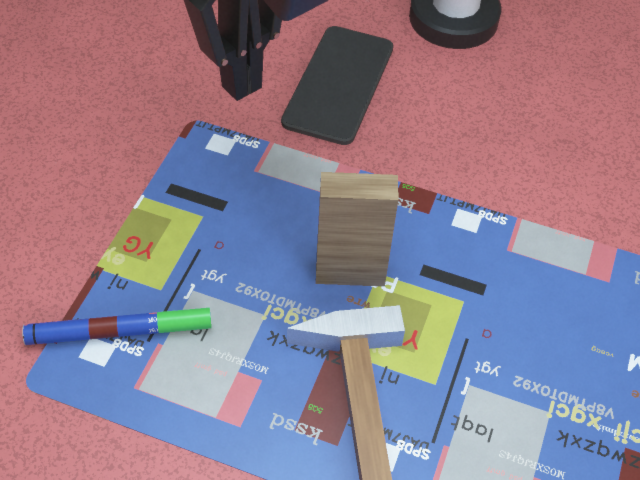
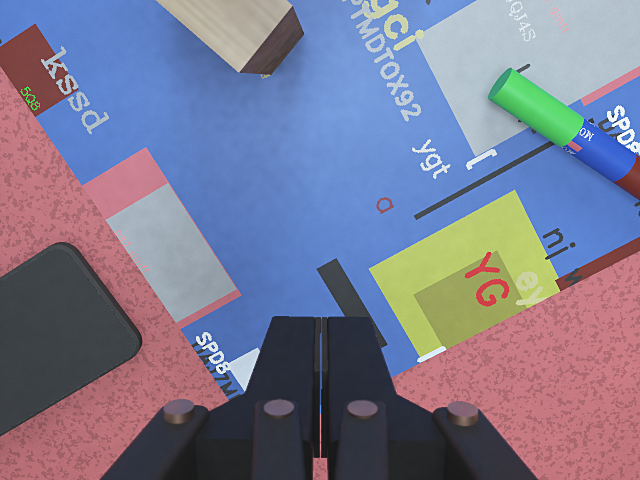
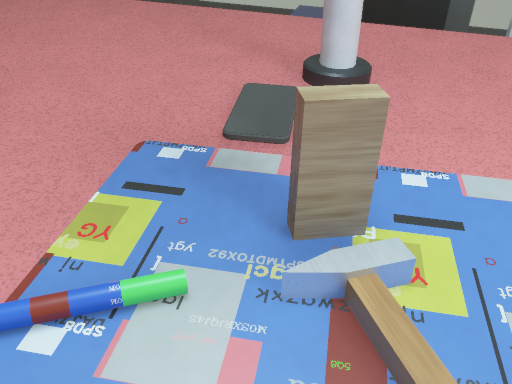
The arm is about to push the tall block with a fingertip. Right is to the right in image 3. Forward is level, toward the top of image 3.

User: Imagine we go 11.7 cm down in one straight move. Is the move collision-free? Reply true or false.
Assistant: true
